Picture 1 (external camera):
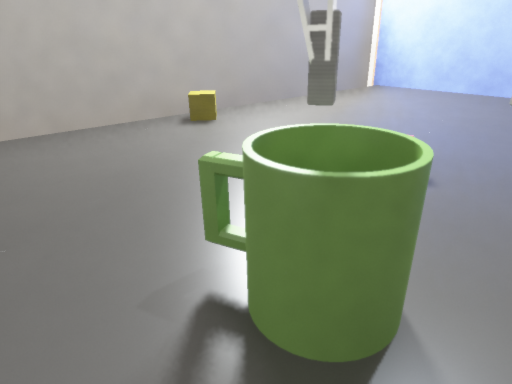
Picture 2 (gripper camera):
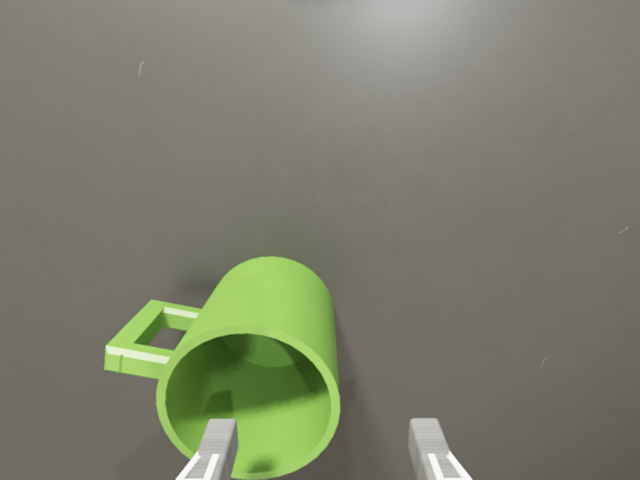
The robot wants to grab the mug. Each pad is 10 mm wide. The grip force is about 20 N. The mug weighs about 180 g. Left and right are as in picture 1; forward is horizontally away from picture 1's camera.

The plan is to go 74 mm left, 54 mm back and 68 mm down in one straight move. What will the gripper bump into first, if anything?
The mug
